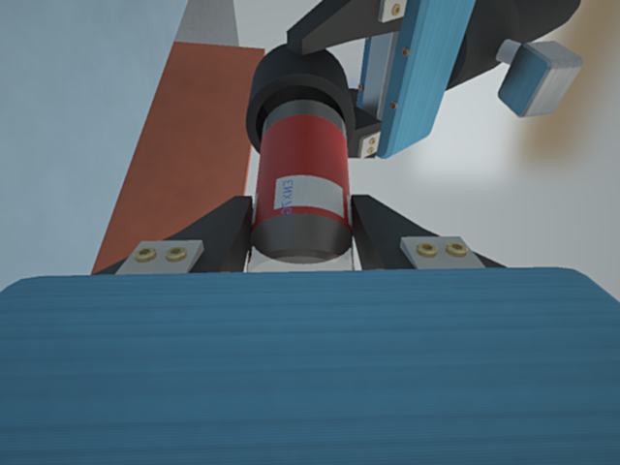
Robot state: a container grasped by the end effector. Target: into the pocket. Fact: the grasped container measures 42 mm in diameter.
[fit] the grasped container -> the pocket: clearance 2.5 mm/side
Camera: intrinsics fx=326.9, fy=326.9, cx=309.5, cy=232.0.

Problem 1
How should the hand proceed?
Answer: Swing the container's back end 2° right and 9° towards the camera, pivoting on its leading end. Shift the container 2.0 mm left. Then push it straight in.
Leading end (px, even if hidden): (304, 132)
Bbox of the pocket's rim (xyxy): [255, 85, 345, 164]
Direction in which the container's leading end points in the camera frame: [0.01, -0.86, 0.52]
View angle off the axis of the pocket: 33°
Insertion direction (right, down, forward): [-0.03, -0.77, 0.64]
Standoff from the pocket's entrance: 5.6 mm
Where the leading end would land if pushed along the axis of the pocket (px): (304, 126)
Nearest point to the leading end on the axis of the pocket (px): (300, 135)
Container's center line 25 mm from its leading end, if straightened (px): (305, 163)
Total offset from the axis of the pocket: 2.6 mm
